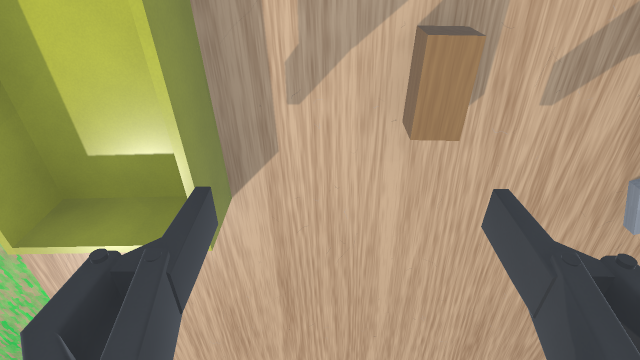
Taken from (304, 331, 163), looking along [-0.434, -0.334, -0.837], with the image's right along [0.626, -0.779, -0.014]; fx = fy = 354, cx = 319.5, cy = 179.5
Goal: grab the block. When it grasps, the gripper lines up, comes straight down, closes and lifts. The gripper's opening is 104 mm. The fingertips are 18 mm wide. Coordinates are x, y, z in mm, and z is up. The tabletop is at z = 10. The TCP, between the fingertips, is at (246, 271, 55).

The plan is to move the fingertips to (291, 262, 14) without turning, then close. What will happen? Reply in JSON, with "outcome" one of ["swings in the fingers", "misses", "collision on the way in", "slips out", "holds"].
{"outcome": "holds"}

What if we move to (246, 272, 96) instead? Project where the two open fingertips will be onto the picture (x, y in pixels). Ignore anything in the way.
(175, 292) and (540, 296)
